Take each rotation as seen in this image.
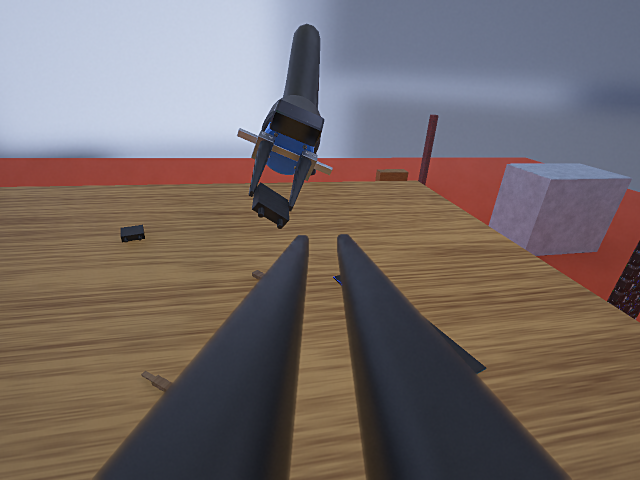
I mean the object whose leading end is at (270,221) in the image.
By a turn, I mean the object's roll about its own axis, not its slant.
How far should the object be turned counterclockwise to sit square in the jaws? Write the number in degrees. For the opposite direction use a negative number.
16
